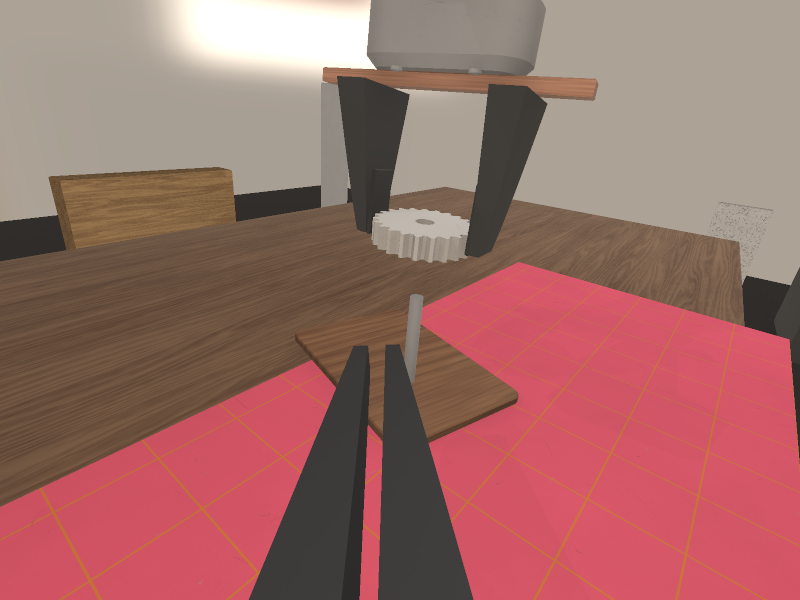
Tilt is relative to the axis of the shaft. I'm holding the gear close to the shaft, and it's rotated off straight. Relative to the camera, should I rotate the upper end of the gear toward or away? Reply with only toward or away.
away
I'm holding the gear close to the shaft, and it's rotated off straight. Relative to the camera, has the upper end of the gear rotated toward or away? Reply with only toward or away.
toward
